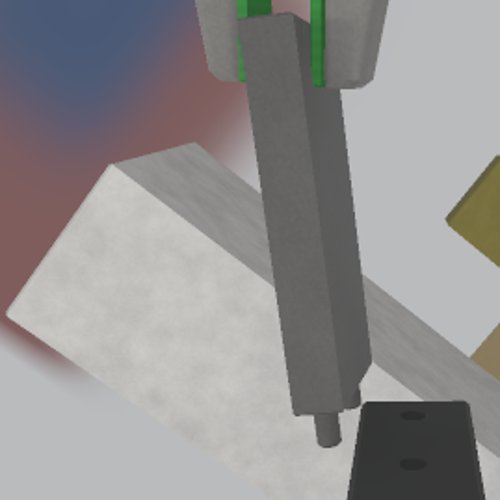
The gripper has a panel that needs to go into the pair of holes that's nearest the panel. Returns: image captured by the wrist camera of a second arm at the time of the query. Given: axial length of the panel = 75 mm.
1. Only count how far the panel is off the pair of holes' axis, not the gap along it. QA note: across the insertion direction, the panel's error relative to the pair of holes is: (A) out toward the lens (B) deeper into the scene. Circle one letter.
B

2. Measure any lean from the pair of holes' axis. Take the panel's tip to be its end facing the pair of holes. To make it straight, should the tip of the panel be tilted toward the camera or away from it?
The tip should be tilted 5° away from the camera.

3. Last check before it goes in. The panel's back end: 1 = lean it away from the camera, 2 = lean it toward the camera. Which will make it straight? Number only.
2

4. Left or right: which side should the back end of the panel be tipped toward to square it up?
Right

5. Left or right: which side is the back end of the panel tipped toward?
Left

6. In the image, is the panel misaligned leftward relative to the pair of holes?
Yes
